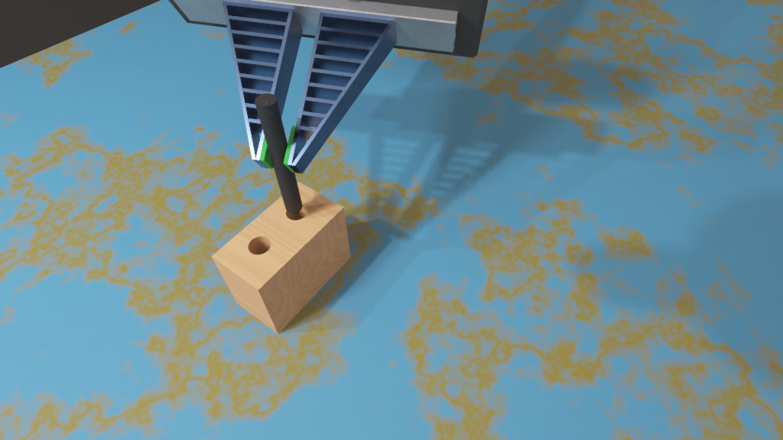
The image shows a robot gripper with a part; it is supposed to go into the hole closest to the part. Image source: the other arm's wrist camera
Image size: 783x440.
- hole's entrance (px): [296, 211]
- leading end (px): [295, 213]
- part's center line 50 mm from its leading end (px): [275, 136]
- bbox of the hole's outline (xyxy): [285, 203, 307, 220]
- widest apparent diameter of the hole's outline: 22 px
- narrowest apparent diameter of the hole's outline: 16 px
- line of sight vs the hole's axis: 42 deg
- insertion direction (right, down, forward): [0.01, 0.63, 0.78]
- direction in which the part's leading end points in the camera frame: [0.01, 0.63, 0.78]

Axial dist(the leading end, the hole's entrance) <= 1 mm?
yes
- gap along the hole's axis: 0.7 mm
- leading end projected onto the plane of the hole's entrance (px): [296, 214]

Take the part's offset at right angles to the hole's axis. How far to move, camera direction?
1.3 mm away from the camera.

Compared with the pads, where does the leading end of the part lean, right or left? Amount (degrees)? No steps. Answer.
right, 2 deg

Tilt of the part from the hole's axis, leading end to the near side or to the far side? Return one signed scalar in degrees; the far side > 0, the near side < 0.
0

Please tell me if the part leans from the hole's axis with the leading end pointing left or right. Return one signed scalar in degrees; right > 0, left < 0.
0
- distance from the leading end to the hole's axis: 1.4 mm
